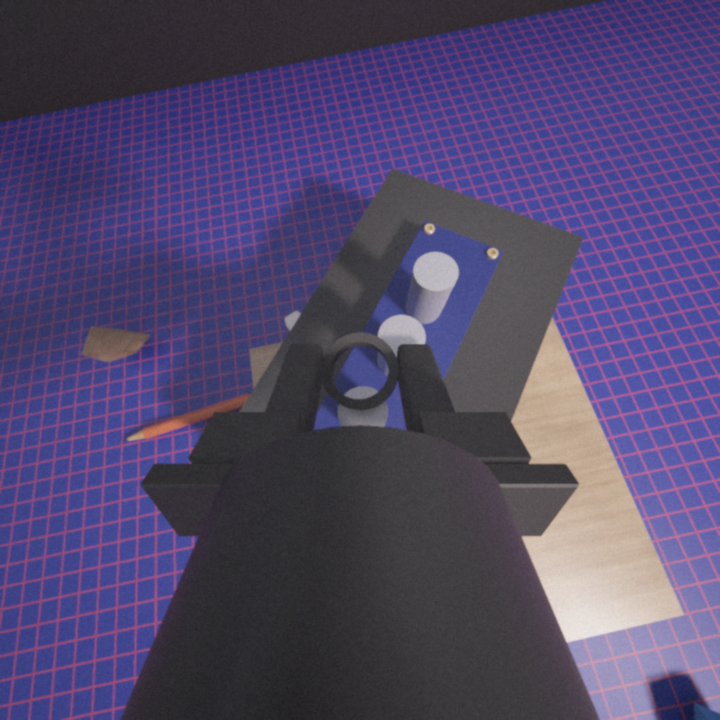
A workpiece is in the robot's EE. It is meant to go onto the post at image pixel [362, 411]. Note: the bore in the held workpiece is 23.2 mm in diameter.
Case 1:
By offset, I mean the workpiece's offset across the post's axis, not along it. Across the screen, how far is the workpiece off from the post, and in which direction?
0.7 mm to the left

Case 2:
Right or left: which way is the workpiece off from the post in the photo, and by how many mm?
Left, 0.7 mm

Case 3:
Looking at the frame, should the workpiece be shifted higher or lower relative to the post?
Lower

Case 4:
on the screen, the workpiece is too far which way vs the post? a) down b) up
b
